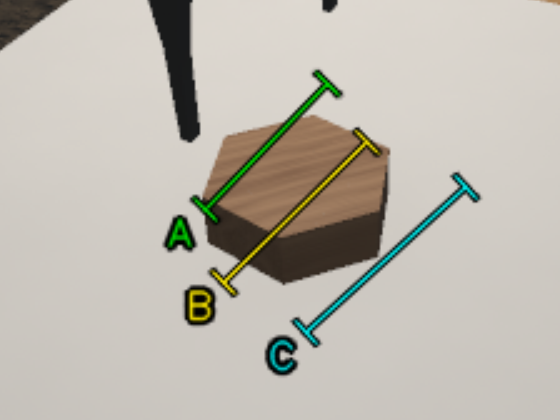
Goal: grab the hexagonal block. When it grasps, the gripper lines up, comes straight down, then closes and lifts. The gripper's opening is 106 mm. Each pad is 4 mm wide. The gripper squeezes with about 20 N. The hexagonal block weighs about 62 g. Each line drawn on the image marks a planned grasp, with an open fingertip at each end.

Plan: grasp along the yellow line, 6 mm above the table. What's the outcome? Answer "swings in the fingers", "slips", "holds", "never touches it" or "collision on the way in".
holds
